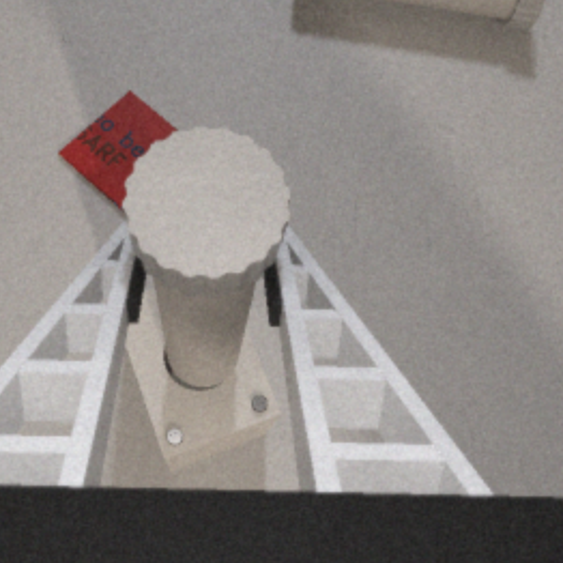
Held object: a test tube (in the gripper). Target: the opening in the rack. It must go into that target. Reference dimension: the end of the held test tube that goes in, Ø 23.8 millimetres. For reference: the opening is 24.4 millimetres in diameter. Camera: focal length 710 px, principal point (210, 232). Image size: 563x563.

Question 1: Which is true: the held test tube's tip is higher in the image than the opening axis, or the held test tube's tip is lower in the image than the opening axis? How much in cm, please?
0.0 cm
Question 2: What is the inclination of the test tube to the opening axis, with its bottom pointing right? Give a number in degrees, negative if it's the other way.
0.0
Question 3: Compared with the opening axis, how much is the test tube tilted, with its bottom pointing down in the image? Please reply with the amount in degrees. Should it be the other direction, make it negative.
0.0
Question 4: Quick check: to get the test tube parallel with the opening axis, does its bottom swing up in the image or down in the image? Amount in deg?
0.0°
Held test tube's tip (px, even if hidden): (203, 351)
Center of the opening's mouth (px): (199, 354)
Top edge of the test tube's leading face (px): (203, 320)
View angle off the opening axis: 12.6°
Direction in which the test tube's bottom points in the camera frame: [-0.02, 0.38, 0.92]
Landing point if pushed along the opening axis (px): (203, 355)
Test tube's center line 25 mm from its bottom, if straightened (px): (203, 332)
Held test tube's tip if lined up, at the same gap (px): (199, 351)
